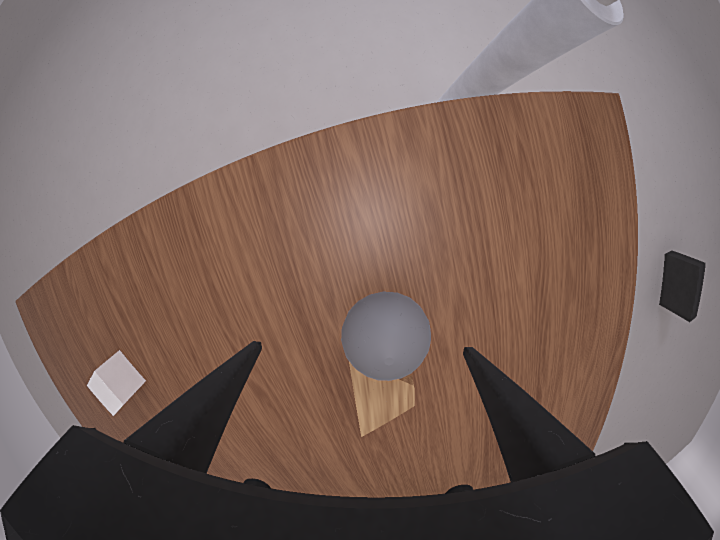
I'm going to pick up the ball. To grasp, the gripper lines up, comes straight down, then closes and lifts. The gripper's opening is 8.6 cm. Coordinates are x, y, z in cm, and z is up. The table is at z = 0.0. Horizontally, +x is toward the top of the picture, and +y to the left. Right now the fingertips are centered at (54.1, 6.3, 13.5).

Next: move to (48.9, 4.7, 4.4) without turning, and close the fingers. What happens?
It's held firmly, and lifts cleanly.
